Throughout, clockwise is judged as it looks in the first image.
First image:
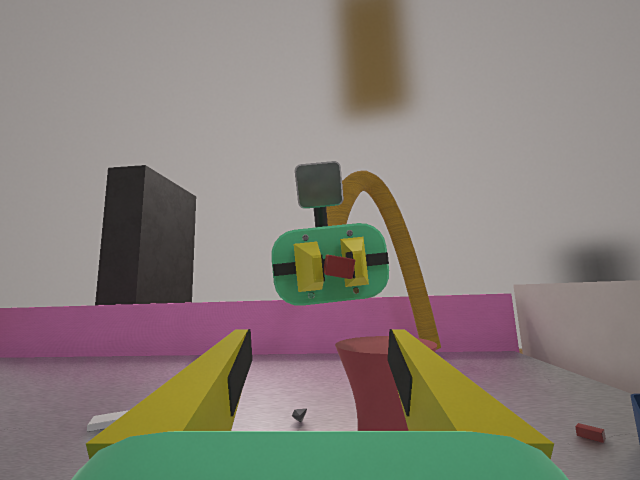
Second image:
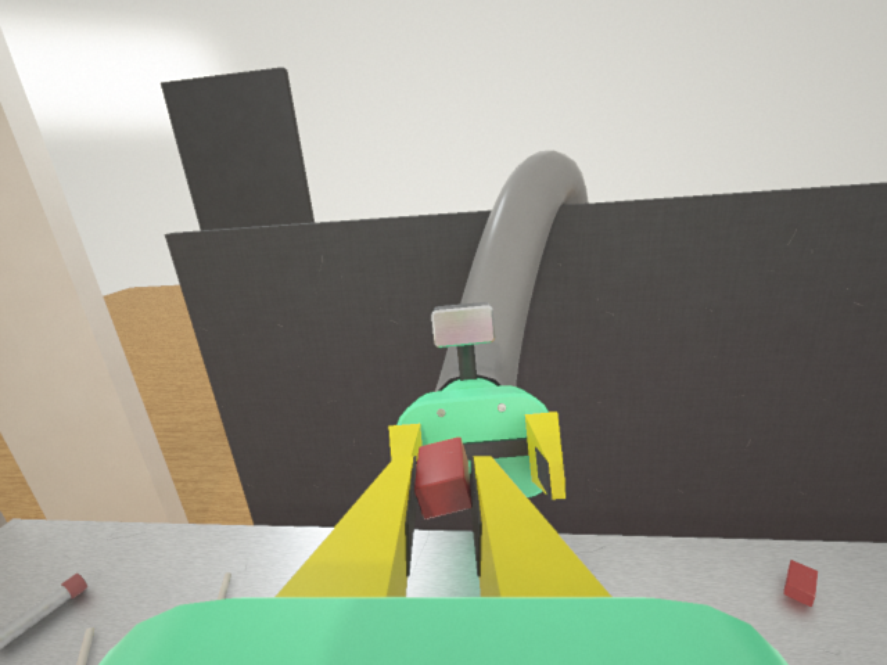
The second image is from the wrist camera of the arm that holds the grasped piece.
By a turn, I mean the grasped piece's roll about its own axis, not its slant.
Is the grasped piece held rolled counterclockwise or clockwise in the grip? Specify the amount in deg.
Clockwise, 16 degrees

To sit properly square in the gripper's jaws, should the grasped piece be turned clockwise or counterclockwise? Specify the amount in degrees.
Counterclockwise, 16 degrees
